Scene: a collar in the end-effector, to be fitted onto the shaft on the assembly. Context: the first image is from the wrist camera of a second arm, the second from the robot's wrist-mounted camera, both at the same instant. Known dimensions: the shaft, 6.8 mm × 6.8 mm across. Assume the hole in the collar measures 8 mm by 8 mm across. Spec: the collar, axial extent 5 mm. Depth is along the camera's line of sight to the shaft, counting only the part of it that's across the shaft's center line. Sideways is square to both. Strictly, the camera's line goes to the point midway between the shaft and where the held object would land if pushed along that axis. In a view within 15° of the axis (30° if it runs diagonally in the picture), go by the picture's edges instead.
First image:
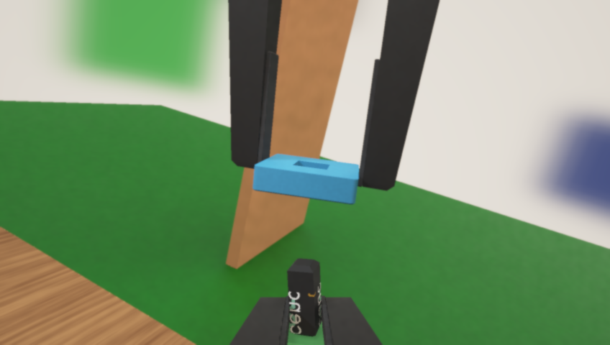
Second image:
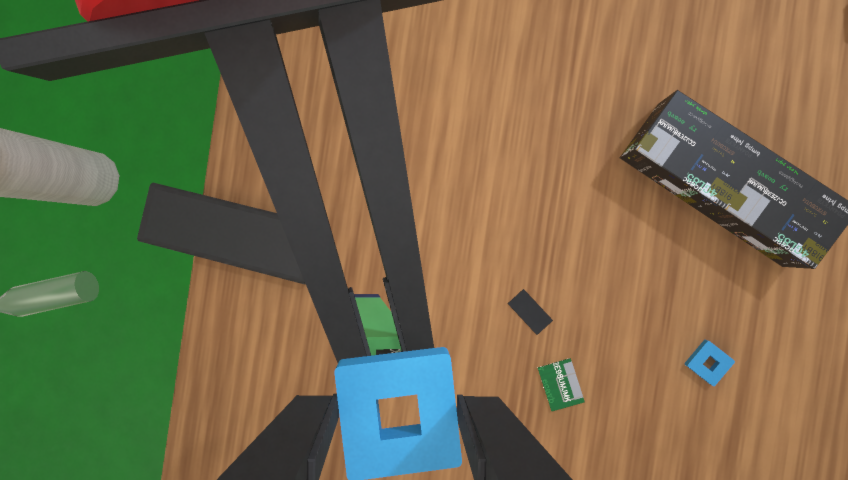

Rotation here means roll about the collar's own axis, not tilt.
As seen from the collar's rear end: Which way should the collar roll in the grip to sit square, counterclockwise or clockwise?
clockwise

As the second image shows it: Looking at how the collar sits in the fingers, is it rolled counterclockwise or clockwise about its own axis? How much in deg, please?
counterclockwise, 7.6 deg

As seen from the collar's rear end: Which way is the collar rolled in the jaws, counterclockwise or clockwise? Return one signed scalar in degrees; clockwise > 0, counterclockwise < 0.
-7.6

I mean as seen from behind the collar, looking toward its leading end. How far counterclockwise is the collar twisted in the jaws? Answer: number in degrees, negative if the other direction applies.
7.6
